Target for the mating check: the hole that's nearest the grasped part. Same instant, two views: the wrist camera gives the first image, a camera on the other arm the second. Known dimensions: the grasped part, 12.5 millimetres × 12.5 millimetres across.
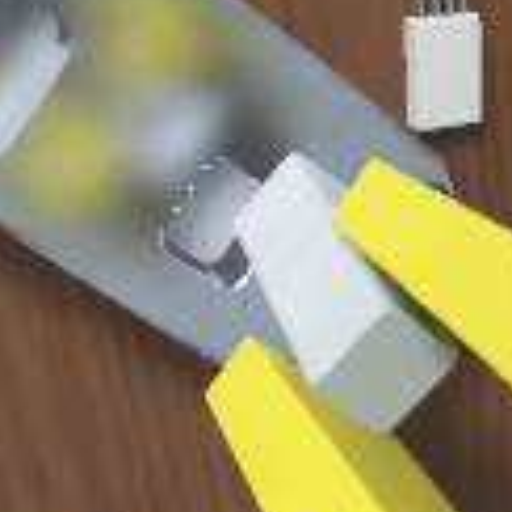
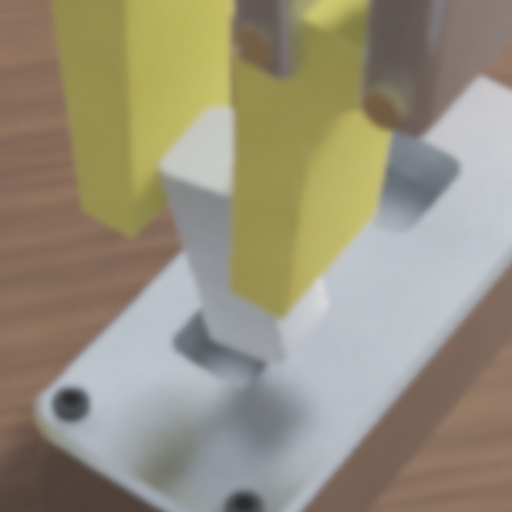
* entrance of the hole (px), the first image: [225, 226]
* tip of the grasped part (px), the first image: [296, 212]
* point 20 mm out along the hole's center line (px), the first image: [280, 285]
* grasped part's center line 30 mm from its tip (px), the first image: [383, 368]
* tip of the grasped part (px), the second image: [268, 321]
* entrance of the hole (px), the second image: [231, 336]
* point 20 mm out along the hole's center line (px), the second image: [233, 239]
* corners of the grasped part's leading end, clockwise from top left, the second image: [256, 274], [332, 304], [280, 369], [204, 337]
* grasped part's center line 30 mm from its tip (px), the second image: [224, 155]
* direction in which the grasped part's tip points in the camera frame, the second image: [0.17, 0.53, 0.83]
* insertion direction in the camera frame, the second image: [-0.04, 0.50, 0.86]
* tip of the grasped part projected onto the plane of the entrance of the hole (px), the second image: [266, 368]
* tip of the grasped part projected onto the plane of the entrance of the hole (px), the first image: [266, 186]
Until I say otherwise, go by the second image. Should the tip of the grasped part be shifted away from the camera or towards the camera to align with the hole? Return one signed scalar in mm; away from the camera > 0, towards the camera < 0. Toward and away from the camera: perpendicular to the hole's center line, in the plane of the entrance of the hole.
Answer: 5.3
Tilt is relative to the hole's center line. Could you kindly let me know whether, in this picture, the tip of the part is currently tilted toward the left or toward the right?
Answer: The tip is tilted toward the right.
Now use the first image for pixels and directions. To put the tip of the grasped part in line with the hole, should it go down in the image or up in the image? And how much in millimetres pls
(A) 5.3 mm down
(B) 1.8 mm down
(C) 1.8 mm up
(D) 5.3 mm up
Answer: A
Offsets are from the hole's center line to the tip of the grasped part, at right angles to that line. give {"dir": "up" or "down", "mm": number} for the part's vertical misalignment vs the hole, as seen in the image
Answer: {"dir": "up", "mm": 5.3}
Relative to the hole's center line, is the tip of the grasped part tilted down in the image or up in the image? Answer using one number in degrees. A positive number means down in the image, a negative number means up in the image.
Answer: -12.1
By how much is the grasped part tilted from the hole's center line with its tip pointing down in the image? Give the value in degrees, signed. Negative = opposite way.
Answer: -12.1
